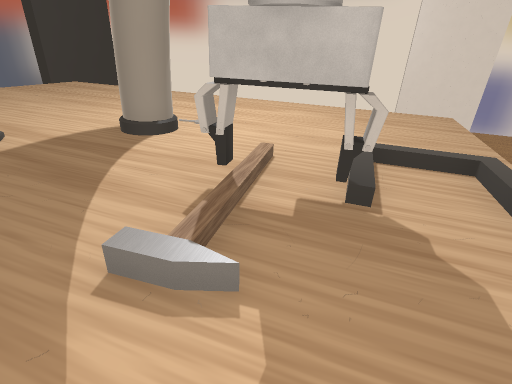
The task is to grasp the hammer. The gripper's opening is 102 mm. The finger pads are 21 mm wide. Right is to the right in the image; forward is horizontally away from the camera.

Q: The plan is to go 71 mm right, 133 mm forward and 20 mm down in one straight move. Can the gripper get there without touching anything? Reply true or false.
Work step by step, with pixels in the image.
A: Path of the gripper's tip: (280, 169) to (323, 149)
Height above the table: 23 mm to 3 mm
After 25 mm, a finger hits the U-shaped part at (349, 176).
Answer: false
